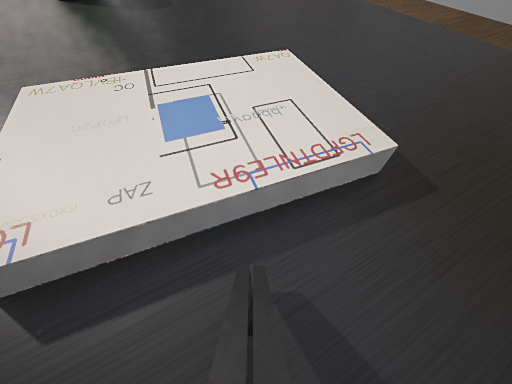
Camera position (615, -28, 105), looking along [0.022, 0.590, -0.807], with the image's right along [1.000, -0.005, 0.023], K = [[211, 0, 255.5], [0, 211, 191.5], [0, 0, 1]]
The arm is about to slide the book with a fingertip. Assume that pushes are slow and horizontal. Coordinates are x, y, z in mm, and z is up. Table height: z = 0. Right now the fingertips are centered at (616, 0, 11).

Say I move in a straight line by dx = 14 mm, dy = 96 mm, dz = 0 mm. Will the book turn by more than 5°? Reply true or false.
true
